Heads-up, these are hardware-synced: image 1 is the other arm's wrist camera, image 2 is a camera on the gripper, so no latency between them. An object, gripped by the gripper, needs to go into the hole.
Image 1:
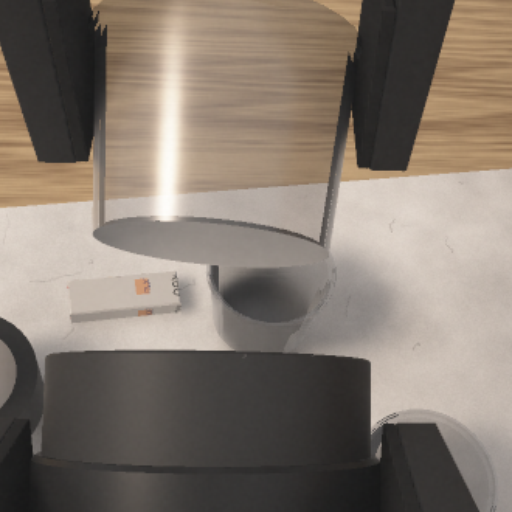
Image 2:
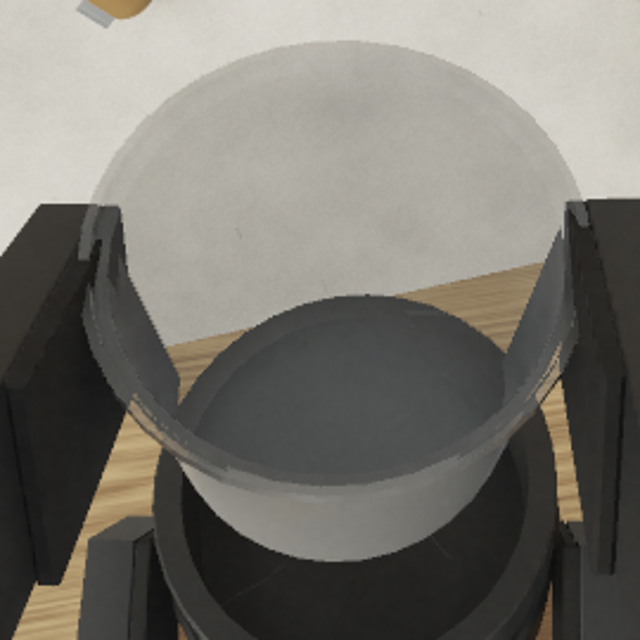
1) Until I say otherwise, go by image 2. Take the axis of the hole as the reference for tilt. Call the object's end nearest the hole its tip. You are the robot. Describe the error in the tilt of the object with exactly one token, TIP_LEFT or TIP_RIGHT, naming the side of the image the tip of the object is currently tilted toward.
TIP_LEFT
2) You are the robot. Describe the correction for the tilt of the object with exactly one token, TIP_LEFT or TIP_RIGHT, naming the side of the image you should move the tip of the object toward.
TIP_RIGHT
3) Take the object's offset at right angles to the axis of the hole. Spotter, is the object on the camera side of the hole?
No
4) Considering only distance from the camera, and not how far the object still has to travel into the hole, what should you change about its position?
Move it closer to the camera
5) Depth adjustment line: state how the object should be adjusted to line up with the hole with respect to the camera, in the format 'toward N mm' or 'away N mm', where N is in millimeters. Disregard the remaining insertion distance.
toward 4 mm
